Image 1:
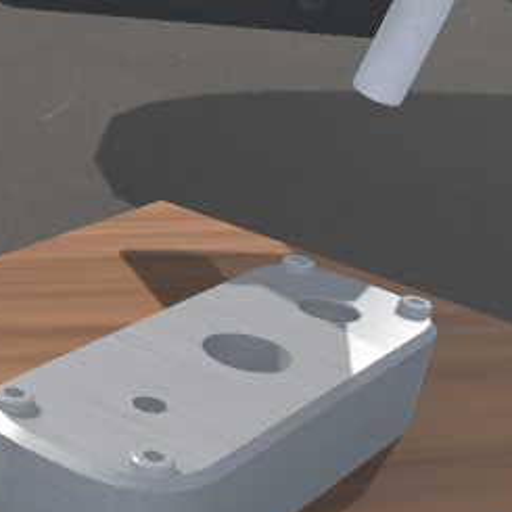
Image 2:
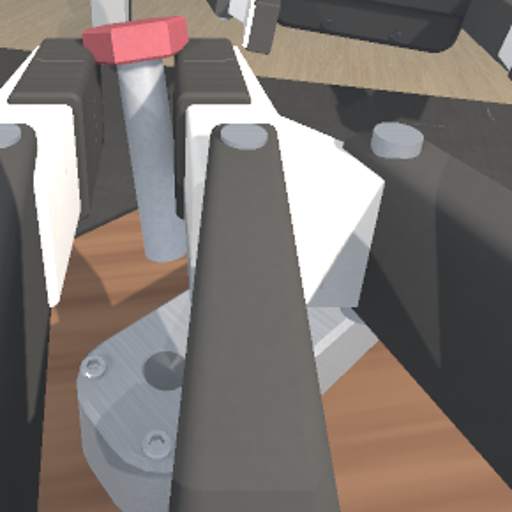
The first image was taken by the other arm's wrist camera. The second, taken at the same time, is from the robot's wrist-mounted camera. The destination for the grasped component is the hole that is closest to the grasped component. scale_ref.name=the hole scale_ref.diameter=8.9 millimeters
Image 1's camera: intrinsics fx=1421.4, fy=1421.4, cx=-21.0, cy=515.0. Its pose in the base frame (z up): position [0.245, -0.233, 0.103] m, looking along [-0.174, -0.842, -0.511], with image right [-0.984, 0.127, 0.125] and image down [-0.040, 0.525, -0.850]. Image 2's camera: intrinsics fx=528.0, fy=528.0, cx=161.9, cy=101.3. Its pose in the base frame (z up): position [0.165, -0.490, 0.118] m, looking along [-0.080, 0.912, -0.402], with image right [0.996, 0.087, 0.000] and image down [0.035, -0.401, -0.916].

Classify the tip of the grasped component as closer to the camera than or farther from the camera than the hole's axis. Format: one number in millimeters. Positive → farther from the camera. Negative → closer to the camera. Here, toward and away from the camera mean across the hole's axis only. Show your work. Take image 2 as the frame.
Image 2: leading end at (166, 250), hole at (166, 368)
Image 1: leading end at (377, 92), hole at (328, 309)
Let g be the gap along the axis, d the offset away from image 2's camera, and s the offset to the right in image 2
s ≈ 0.0 mm
In image 2 it looks 17.5 mm out along the axis: 0.64 g + 0.77 d = 17.5
In image 1 it looks 29.8 mm out along the axis: 0.94 g - 0.3 d - 0.17 s = 29.8
Solving: g = 30.8 mm, d = -2.9 mm
Answer: -2.9
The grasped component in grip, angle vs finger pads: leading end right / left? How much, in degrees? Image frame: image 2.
right, 8 degrees
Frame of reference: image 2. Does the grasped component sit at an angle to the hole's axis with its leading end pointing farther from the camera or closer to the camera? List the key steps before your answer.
If it were straight, the grasped component would be seen about 51° from end-on
It's seen about 62° from end-on
Its upper end leans 62 - 51 = 11° farther from the camera, so its leading end points closer to the camera
Answer: closer
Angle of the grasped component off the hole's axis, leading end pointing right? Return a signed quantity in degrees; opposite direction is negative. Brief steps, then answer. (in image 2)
Leading end at (166, 250)
30 mm back along its center line: (141, 74)
If it were straight, that would be at (167, 83)
The difference has a component of 27.2 px left
At about 6.71 px/mm, that's 27.2 / 6.71 = 4.1 mm
Its upper end leans asin(4.1 / 30) = 8° that way, so its leading end points right
Answer: 8
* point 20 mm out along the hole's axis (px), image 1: (364, 175)
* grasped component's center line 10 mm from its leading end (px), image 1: (412, 23)
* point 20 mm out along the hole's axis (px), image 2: (166, 289)
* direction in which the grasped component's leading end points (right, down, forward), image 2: [0.13, 0.97, 0.21]
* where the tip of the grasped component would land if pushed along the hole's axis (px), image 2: (166, 381)
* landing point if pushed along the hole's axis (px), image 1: (321, 301)
